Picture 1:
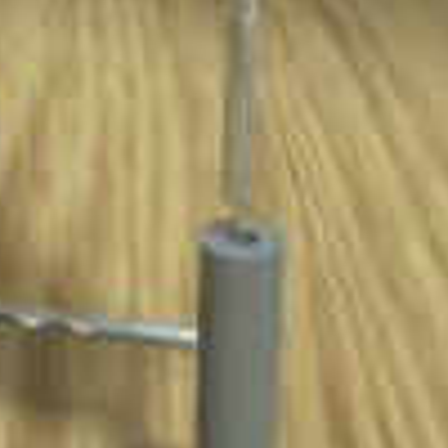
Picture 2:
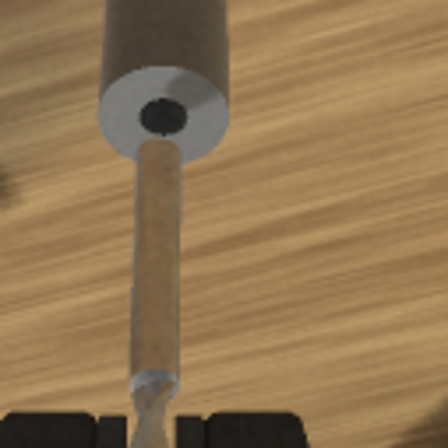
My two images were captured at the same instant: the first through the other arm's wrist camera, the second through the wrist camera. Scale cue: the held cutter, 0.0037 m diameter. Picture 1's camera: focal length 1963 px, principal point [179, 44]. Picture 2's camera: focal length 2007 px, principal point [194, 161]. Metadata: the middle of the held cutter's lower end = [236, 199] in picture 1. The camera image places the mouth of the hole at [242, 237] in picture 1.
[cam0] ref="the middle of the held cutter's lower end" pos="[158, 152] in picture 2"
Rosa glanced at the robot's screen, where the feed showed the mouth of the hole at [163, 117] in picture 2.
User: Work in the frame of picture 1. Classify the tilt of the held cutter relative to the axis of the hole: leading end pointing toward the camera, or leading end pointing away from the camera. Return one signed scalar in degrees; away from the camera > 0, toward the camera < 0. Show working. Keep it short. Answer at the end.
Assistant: If it were straight, the held cutter would be seen about 61° from end-on
It's seen about 62° from end-on
Its rear end leans 62 - 61 = 1° away from the camera, so its leading end points toward the camera
=> -1
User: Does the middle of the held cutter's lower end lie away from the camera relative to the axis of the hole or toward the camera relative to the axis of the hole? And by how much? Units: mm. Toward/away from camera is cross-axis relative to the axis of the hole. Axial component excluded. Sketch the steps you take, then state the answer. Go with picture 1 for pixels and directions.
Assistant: Picture 1: leading end at [236, 199], hole at [242, 237]
Picture 2: leading end at [158, 152], hole at [163, 117]
Let g be the gap along the axis, d the offset away from picture 1's camera, and s the offset to the right in picture 1
s ≈ -1.0 mm
In picture 1 it looks 4.8 mm out along the axis: 0.87 g + 0.49 d = 4.8
In picture 2 it looks -0.3 mm across the axis (right is positive): 0.98 d + 0.22 s = -0.3
Solving: g = 5.6 mm, d = -0.1 mm
=> Toward, 0.1 mm
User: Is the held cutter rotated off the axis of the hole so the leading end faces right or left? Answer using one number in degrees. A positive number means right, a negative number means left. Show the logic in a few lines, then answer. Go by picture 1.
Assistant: Leading end at [236, 199]
20 mm back along its center line: [241, 55]
If it were straight, that would be at [240, 55]
The difference has a component of 0.6 px right
At about 8.17 px/mm, that's 0.6 / 8.17 = 0.1 mm
Its rear end leans asin(0.1 / 20) = 0° that way
=> 0
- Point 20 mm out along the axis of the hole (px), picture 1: [247, 96]
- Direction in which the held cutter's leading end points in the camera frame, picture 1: [-0.02, 0.91, 0.40]
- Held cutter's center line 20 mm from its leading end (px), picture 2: [154, 329]
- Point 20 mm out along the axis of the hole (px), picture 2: [159, 285]
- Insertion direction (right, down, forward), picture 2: [0.00, -0.66, 0.75]
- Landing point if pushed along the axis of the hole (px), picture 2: [159, 108]
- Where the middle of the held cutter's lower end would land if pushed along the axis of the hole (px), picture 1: [234, 237]
